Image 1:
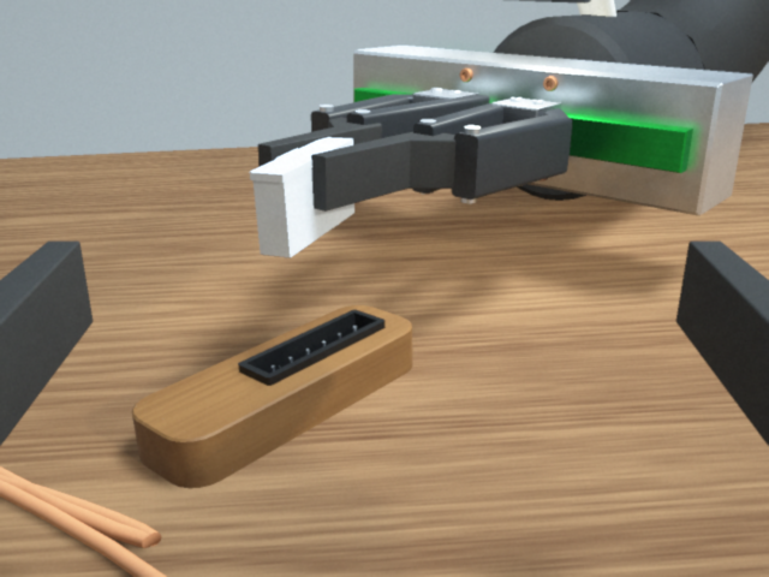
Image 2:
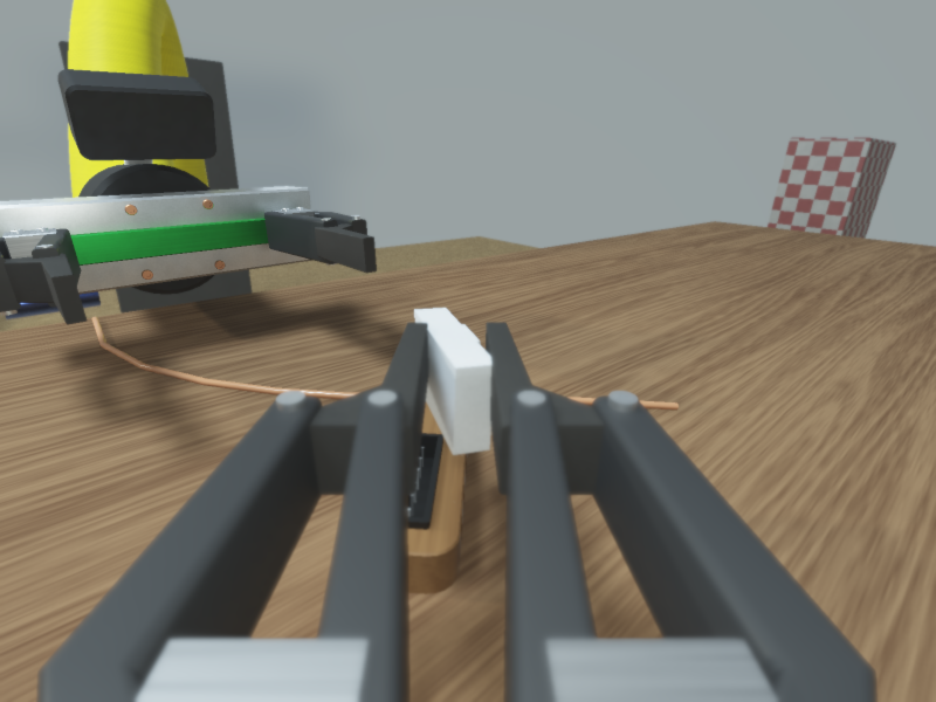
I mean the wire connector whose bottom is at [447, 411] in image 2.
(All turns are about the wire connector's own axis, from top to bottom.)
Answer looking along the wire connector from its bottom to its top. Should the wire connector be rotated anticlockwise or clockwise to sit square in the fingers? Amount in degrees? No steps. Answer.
16° anticlockwise
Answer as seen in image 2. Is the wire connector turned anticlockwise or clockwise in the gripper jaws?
Anticlockwise
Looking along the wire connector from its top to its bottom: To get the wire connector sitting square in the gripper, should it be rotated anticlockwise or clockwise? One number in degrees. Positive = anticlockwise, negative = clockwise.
-16
